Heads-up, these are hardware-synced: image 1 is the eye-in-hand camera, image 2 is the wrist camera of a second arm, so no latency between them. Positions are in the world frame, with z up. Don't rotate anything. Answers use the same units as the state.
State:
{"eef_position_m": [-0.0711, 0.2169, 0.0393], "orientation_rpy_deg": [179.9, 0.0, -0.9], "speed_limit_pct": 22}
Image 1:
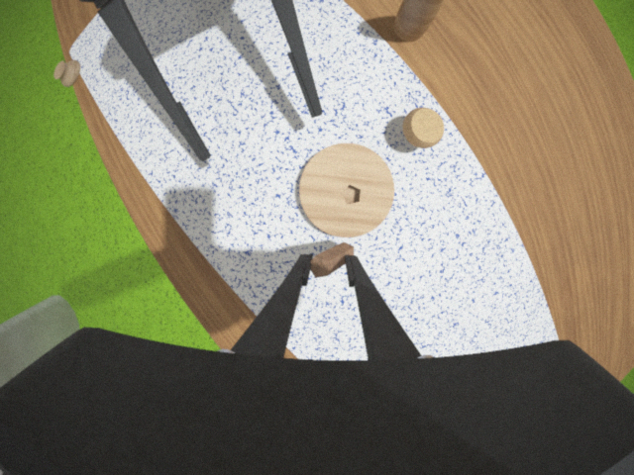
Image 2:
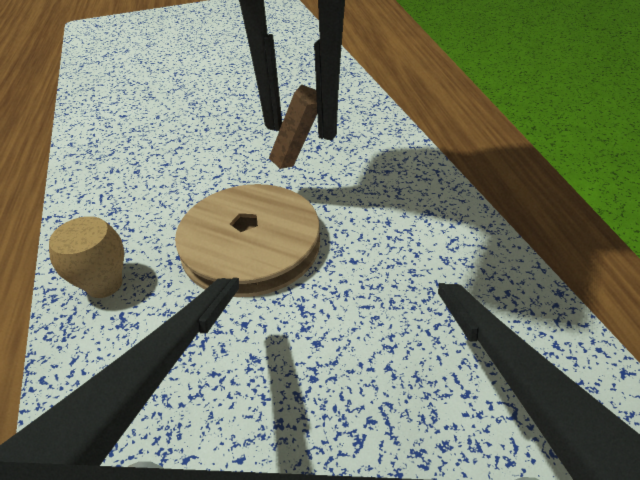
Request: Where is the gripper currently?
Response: [-0.0711, 0.2169, 0.0393]
